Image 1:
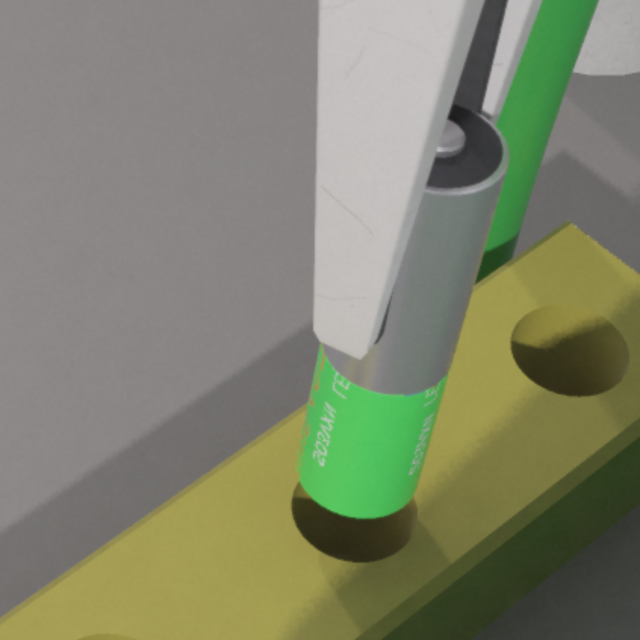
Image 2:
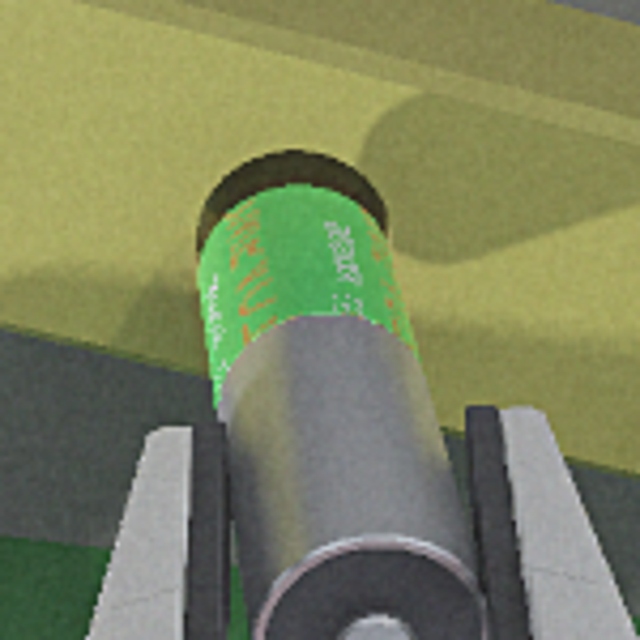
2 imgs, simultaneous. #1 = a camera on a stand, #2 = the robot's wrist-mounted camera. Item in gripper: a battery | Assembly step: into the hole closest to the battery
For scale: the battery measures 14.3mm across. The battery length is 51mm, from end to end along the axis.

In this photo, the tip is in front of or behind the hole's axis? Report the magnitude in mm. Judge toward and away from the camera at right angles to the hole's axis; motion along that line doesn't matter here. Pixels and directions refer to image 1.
0.2 mm behind

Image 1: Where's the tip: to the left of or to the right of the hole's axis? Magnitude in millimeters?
0.7 mm left

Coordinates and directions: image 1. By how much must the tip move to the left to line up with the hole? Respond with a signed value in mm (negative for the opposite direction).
-0.7

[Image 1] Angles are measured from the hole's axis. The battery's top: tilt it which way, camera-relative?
Toward the camera.

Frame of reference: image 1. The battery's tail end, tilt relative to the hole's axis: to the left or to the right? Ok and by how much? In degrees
1.1° right

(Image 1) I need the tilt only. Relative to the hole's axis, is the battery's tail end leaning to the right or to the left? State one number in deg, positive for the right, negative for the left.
1.1

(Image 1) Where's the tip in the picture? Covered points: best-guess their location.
[356, 472]

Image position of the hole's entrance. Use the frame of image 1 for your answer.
[354, 509]

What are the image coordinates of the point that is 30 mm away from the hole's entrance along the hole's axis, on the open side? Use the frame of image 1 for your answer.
[389, 348]

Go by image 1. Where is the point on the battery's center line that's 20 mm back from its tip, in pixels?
[385, 353]

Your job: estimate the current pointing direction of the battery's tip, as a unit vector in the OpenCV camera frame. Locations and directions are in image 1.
[-0.07, 0.67, 0.74]

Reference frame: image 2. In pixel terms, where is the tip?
[294, 272]

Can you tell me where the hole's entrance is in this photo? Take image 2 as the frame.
[294, 240]

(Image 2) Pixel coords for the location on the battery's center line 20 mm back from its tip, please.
[321, 399]

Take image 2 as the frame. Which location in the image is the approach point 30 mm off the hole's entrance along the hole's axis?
[298, 433]

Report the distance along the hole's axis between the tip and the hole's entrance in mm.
7.0 mm

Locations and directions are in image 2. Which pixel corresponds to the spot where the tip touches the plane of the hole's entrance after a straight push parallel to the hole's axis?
[293, 231]

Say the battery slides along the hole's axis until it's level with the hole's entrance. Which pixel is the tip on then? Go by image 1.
[349, 506]
